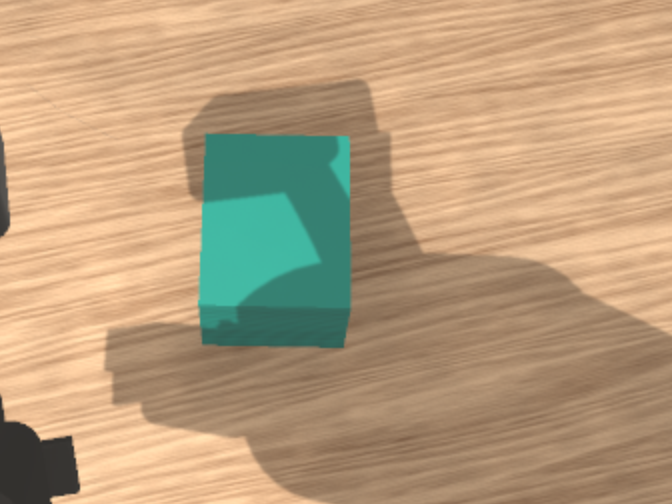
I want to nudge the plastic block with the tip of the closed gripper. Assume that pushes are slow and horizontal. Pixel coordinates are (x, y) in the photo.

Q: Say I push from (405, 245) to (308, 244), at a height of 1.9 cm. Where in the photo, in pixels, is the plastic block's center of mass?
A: (275, 241)

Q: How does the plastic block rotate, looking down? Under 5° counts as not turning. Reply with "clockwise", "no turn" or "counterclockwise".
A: no turn
